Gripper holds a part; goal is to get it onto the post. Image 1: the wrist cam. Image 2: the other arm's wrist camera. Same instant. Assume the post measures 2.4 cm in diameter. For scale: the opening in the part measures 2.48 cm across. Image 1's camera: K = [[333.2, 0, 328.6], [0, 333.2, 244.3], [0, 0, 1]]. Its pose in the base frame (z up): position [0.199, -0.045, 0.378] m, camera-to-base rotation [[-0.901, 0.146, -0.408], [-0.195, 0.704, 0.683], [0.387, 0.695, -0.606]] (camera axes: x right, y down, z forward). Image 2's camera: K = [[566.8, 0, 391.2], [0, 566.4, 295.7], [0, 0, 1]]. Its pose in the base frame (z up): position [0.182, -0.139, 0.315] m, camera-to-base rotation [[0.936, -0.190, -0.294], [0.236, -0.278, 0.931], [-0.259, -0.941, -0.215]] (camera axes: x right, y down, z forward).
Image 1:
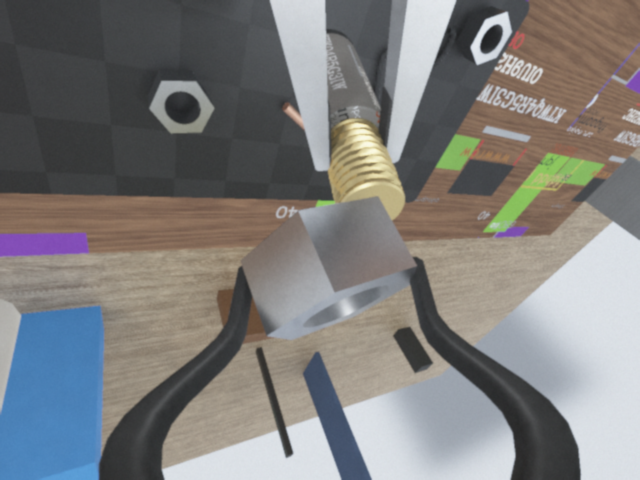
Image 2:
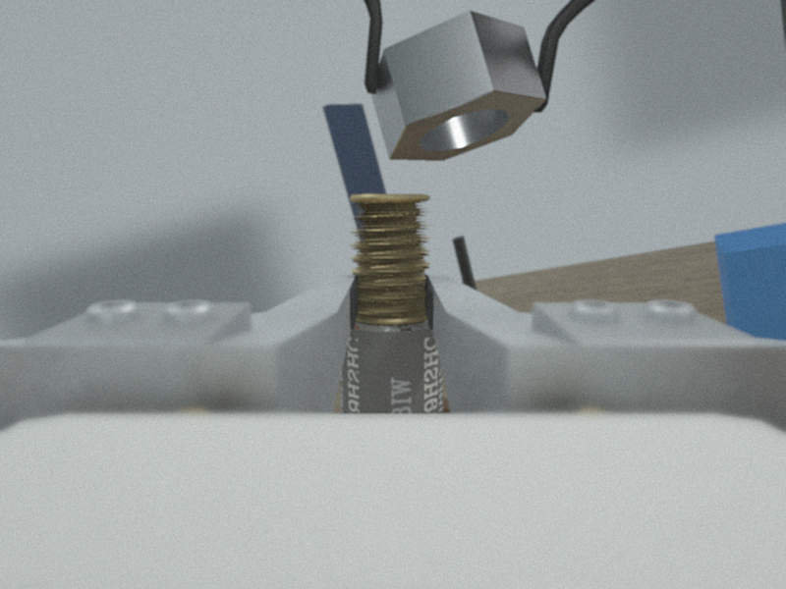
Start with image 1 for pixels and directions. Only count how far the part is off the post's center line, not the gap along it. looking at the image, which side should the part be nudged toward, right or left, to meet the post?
right
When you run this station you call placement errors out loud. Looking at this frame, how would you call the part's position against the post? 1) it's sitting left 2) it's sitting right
1
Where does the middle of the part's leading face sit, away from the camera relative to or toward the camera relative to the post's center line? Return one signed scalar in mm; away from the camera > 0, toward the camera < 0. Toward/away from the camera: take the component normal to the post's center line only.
-11.0
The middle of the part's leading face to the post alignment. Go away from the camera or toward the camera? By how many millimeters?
away, 11.0 mm
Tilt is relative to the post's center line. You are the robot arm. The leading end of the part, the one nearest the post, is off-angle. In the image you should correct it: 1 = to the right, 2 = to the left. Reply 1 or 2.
1
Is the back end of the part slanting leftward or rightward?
It slants rightward.
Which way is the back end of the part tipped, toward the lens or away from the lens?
Away from the lens
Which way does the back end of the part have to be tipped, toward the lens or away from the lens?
Toward the lens
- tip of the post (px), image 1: (371, 208)
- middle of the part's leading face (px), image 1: (317, 241)
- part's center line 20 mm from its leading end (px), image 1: (346, 306)
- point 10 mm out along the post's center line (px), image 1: (378, 231)
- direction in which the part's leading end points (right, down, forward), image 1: [-0.39, -0.85, 0.35]
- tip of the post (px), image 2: (390, 194)
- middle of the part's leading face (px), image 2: (464, 131)
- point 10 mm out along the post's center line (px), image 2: (389, 159)
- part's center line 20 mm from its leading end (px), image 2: (444, 62)
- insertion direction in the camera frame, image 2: [0.01, 0.99, 0.16]
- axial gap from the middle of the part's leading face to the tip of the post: 16.5 mm
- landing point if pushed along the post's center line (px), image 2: (463, 193)
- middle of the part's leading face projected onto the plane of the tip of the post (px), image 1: (310, 200)
